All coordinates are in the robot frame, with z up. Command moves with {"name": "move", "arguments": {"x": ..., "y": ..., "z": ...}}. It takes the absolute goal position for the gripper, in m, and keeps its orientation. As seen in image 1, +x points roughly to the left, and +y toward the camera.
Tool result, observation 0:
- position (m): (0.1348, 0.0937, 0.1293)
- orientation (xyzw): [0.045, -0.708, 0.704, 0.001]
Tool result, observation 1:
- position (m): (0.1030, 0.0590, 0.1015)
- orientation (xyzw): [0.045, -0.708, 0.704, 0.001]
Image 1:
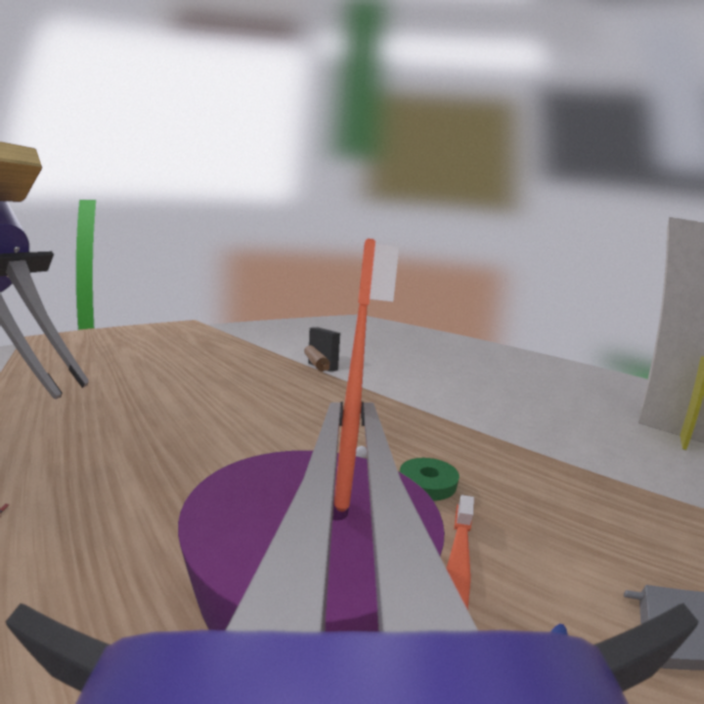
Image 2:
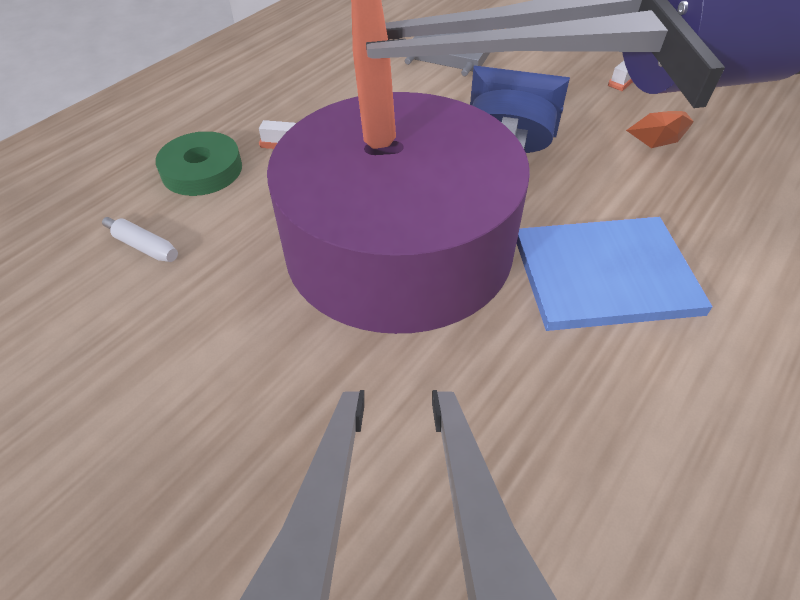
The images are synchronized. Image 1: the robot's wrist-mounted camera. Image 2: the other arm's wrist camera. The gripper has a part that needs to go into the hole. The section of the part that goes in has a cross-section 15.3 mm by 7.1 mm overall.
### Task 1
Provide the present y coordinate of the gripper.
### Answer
0.0590 m
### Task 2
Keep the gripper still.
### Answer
{"name": "move", "arguments": {"x": 0.1030, "y": 0.0590, "z": 0.1015}}
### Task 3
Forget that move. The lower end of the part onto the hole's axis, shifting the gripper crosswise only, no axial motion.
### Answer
{"name": "move", "arguments": {"x": 0.1048, "y": 0.0604, "z": 0.1015}}
